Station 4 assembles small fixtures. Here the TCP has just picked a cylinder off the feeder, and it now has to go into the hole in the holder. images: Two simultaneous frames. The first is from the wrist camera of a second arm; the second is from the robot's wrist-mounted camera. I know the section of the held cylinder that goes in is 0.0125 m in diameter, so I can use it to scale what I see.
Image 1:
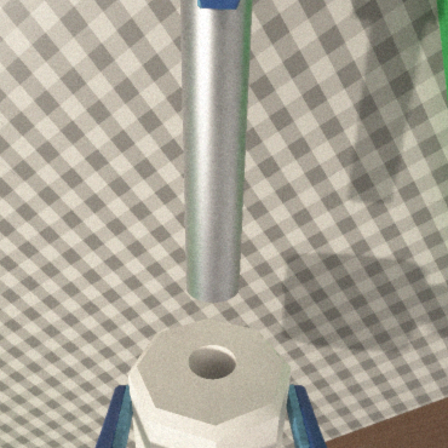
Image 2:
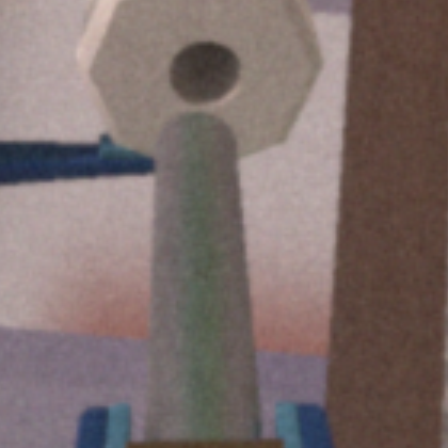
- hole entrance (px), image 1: (212, 361)

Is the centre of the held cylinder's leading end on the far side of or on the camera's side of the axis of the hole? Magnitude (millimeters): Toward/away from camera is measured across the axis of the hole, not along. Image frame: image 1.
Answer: 2 mm to the camera's side

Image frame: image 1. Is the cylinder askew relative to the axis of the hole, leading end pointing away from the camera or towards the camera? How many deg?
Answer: 0°

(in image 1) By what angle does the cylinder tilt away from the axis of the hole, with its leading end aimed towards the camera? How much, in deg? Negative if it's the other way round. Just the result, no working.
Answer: 0
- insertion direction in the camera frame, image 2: [-0.01, -0.37, 0.93]
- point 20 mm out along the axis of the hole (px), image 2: (208, 132)
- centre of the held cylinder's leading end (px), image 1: (212, 287)
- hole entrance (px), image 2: (205, 74)
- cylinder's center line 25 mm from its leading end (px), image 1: (214, 187)
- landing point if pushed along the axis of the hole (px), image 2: (194, 73)
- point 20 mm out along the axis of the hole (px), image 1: (213, 299)
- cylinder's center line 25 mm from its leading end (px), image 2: (198, 243)
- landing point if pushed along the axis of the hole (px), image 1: (211, 366)

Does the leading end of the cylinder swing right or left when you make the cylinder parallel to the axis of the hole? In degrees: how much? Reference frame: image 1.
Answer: 0°
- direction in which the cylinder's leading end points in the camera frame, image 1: [0.00, 0.88, 0.47]
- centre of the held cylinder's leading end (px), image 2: (196, 147)
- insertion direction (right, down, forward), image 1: [0.00, 0.88, 0.47]
